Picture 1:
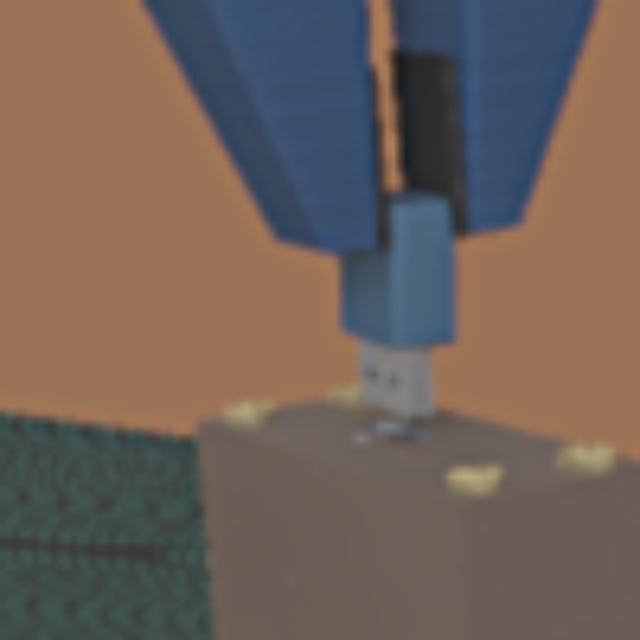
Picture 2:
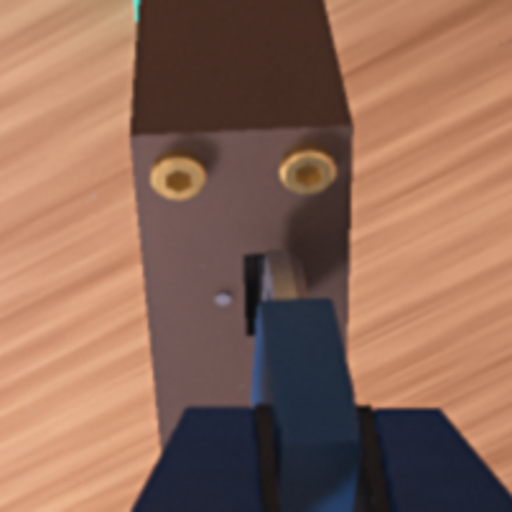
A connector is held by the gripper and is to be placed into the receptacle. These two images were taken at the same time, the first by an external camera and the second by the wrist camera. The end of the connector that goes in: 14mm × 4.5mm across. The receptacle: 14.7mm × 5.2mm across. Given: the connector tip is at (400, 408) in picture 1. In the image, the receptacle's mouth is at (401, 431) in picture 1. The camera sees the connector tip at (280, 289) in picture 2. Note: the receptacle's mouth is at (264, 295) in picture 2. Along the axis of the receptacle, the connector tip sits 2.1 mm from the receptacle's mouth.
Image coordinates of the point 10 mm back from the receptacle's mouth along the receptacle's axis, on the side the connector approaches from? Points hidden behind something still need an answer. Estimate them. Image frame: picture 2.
(270, 359)

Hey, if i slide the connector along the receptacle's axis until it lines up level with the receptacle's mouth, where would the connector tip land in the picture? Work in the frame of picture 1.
(402, 425)

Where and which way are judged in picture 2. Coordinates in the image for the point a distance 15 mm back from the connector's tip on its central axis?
(298, 391)

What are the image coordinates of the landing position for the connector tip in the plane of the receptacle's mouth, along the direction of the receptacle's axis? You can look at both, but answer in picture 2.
(279, 276)

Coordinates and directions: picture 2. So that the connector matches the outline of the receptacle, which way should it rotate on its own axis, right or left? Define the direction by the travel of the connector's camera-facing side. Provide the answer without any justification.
Left

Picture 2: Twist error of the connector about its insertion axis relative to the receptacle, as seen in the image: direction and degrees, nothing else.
clockwise 4°

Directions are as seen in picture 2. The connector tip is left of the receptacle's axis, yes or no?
No

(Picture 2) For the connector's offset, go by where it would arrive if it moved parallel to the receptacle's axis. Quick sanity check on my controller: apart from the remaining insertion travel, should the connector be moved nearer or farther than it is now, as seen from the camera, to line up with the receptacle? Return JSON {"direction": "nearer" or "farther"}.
{"direction": "farther"}

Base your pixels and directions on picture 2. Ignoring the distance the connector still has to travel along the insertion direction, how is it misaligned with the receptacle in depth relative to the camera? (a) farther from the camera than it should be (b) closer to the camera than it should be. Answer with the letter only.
b

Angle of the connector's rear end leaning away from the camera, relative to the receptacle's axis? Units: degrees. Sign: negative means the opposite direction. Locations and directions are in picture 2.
1

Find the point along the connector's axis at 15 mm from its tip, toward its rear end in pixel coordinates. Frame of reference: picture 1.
(397, 292)

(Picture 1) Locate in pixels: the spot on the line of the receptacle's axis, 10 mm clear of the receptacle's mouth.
(395, 353)

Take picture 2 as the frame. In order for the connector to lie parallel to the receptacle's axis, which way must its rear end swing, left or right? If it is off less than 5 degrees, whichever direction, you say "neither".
neither

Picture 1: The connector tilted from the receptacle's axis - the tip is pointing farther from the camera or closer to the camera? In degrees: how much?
1 degree closer

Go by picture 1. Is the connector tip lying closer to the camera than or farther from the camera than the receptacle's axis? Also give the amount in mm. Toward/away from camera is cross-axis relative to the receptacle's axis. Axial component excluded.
3.8 mm farther
